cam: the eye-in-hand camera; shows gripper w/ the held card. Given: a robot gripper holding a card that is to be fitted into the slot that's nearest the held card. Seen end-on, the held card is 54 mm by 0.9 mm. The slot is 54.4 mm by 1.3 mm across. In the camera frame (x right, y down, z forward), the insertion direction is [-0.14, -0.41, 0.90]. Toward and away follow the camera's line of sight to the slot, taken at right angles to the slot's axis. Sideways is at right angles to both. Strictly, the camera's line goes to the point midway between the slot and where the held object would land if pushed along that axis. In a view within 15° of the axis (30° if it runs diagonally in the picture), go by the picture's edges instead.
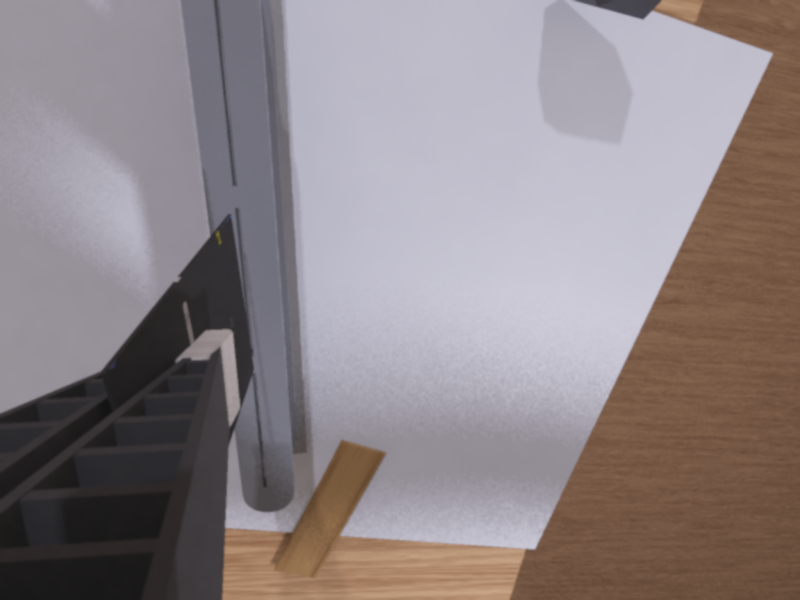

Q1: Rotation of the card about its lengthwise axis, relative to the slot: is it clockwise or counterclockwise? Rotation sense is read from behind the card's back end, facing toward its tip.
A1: counterclockwise
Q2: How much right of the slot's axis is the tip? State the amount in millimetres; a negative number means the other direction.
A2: 0.1
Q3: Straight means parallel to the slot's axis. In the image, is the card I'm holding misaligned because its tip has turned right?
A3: Yes
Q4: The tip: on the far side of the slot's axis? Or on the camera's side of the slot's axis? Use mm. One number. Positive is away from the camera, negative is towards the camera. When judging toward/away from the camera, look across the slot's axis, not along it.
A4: -1.4
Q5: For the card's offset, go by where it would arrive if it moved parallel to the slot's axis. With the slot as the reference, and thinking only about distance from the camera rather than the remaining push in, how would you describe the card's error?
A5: Closer to the camera than the target
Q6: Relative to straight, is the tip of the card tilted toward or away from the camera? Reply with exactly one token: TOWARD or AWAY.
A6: TOWARD
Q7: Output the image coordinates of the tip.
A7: [242, 296]
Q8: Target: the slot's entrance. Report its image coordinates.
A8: [244, 287]
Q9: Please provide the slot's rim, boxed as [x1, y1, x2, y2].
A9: [235, 211, 253, 354]
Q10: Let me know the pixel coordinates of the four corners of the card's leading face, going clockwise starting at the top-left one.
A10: [228, 218], [232, 218], [253, 365], [251, 365]
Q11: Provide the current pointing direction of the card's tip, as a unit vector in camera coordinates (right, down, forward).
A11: [-0.07, -0.42, 0.90]
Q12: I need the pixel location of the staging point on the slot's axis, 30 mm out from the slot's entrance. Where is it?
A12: [232, 327]
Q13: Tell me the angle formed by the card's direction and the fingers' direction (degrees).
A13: 12.0°
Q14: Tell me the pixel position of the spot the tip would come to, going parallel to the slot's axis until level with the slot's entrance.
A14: [246, 283]
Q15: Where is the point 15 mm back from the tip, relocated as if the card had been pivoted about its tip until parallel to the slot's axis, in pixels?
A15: [235, 317]
